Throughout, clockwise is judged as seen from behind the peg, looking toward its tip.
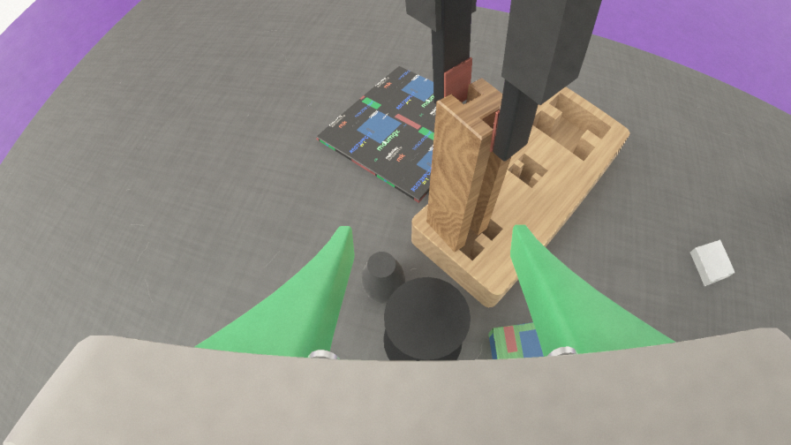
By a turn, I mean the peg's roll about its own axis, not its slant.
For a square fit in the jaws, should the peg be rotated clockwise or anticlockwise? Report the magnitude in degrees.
Anticlockwise, 1°
